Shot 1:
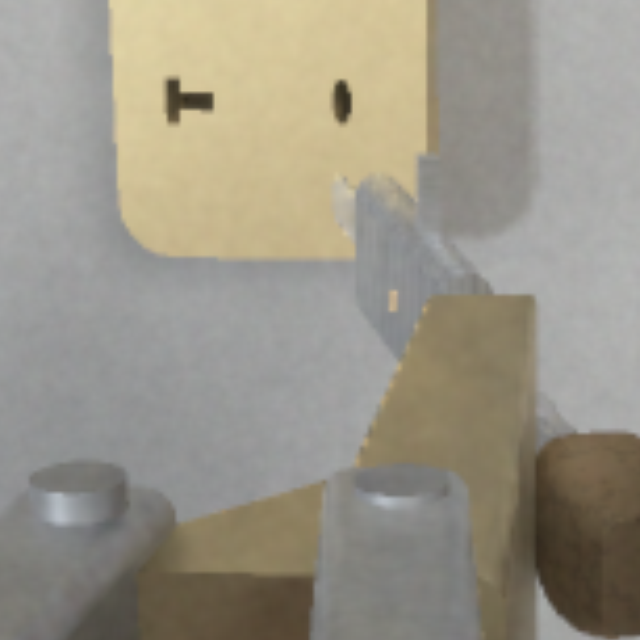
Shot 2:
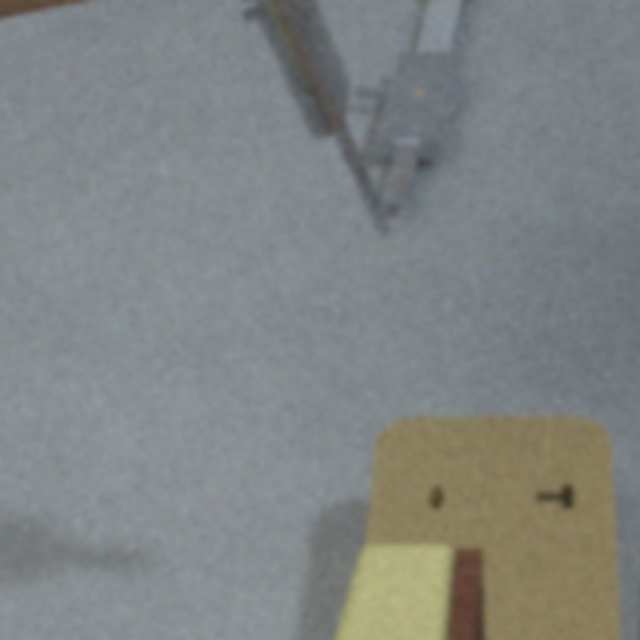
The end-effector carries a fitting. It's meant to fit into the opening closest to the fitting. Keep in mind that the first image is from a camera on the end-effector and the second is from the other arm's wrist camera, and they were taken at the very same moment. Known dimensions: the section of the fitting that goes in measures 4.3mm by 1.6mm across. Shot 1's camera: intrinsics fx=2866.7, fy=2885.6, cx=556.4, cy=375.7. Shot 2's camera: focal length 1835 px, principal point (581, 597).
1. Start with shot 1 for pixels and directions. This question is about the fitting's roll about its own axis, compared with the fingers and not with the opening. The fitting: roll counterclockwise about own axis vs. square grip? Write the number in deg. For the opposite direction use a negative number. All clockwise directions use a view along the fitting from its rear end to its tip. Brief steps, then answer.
Across its tip, its midline runs from (331, 199) to (349, 198)
Square in the fingers, that would run from (331, 199) to (349, 198)
So it's rolled about 0°
So: 0

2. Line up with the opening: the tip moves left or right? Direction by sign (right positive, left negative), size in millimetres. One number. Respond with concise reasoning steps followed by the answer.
Tip at (340, 198), opening at (341, 102)
Gap along the axis ≈ 41.1 mm
Pushed straight in, it lands at (379, 95)
Its miss has a component of 38.1 px right
Scale that way ≈ 10.11 px/mm
Offset = 38.1 / 10.11 = 3.8 mm
So: -3.8

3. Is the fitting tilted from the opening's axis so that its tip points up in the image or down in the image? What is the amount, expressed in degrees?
Up, 1°

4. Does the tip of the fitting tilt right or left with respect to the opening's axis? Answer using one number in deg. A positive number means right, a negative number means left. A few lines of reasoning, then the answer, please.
Tip at (340, 198)
50 mm back along its center line: (486, 380)
If it were straight, that would be at (270, 378)
The difference has a component of 213.0 px right
At about 14.51 px/mm, that's 213.0 / 14.51 = 14.7 mm
Its rear end leans asin(14.7 / 50) = 17° that way, so its tip points left
So: -17
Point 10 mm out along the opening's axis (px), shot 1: (331, 124)
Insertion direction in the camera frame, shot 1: [0.02, -0.30, 0.95]
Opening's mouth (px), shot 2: (436, 497)
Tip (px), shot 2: (383, 227)
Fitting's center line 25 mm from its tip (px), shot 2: (294, 26)
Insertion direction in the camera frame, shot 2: [-0.01, 0.70, 0.72]
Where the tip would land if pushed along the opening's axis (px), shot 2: (406, 501)
